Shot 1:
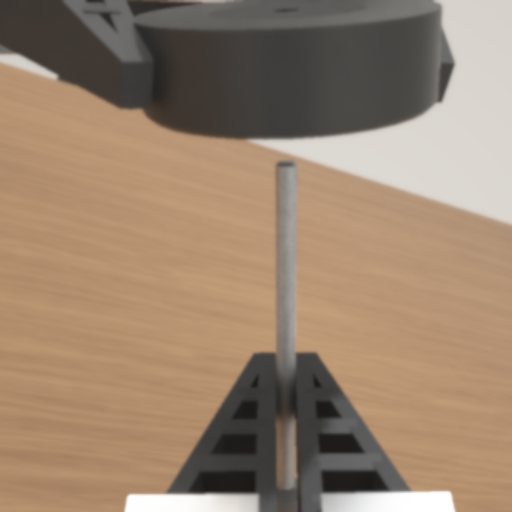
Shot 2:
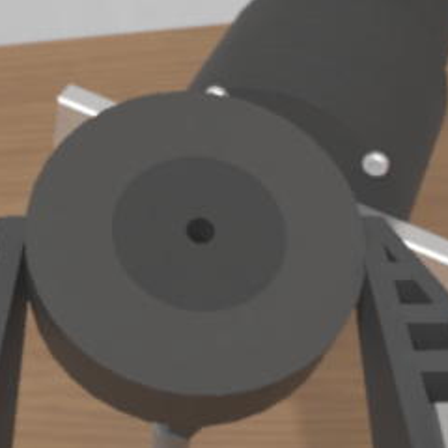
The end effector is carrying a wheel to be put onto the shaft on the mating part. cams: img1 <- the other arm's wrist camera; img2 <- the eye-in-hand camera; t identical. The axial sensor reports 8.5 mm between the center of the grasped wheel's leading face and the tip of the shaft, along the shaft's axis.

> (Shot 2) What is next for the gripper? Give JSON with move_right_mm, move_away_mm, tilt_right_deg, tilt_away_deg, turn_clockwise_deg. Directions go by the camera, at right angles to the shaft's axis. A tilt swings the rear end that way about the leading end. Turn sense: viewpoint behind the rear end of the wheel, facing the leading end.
{"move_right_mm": 0.0, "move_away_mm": -1.6, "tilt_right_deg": -4, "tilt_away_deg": -3, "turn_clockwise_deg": 0}

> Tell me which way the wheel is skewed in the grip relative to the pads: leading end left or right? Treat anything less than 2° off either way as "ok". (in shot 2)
left
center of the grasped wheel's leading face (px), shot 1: [290, 104]
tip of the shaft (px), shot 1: [286, 161]
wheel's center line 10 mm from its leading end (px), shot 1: [287, 30]
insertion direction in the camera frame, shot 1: [-0.01, 0.91, 0.41]
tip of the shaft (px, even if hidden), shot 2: [184, 309]
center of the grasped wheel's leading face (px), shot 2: [188, 275]
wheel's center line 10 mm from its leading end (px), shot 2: [197, 240]
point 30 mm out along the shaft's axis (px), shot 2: [194, 215]
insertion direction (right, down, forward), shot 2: [-0.10, 0.45, 0.89]
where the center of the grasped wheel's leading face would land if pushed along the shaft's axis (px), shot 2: [186, 298]
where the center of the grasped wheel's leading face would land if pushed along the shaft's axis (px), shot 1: [289, 163]
